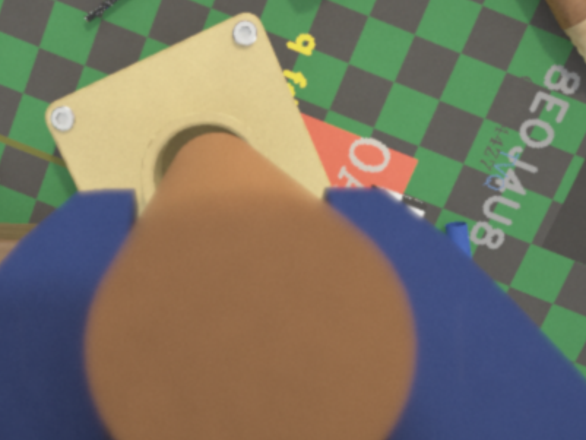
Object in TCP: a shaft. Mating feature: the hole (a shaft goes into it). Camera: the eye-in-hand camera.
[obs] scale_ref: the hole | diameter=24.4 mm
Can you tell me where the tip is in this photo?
(216, 181)
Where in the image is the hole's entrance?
(205, 177)
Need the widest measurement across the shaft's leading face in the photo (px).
96 px
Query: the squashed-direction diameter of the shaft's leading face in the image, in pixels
94 px
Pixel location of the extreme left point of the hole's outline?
(153, 177)
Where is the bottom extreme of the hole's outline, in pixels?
(205, 228)
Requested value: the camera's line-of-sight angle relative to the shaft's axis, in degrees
7.4 degrees
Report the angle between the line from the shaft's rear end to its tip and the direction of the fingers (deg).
47.0 degrees
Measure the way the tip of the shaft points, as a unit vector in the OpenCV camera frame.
[0.02, -0.14, 0.99]
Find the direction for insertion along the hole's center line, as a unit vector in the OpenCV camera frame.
[0.03, -0.13, 0.99]
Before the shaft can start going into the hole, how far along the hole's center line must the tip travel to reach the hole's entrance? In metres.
Unclear when looking along the axis: roughly 0.0030 to 0.0170 m. A side view would help.
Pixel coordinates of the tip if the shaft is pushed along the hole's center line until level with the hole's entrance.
(216, 175)
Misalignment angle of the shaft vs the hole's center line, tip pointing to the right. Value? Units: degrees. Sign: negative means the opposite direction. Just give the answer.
-0.5
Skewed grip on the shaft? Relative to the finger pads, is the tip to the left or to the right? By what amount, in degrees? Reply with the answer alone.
0.0 degrees
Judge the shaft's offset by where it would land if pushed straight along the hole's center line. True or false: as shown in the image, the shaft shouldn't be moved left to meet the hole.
False
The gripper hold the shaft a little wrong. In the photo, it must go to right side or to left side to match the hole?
Left side
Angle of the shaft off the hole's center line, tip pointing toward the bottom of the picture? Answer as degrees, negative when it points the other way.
-0.5
